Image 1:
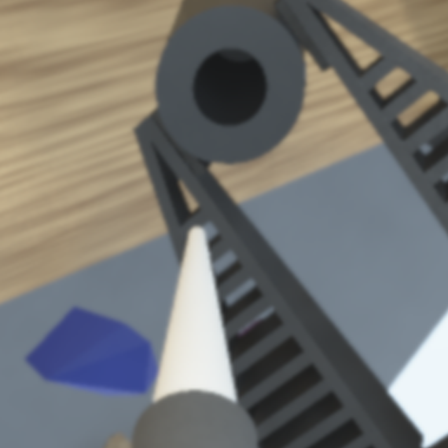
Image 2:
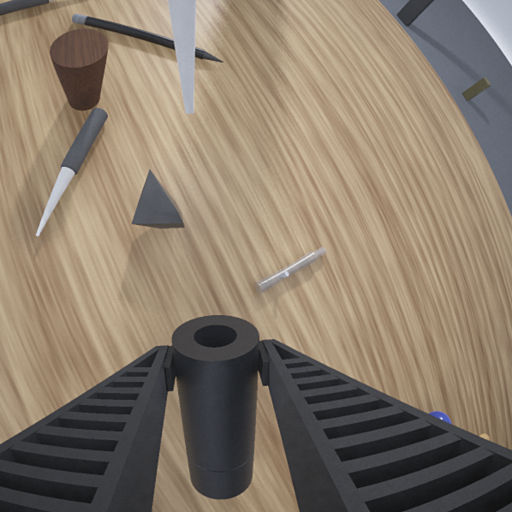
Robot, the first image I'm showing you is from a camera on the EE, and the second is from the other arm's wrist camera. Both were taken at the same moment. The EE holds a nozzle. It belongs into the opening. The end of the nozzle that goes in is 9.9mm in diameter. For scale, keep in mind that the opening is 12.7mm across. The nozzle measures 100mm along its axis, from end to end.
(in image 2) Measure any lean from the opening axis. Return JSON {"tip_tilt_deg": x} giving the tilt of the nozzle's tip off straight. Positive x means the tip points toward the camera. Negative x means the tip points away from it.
{"tip_tilt_deg": -6}

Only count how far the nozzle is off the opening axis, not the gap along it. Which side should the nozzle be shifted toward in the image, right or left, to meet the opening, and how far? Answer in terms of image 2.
Right, 3.7 mm

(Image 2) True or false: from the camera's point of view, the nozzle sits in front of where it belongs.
True

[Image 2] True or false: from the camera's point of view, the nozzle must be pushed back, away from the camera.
True

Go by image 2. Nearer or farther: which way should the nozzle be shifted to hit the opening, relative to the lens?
Farther
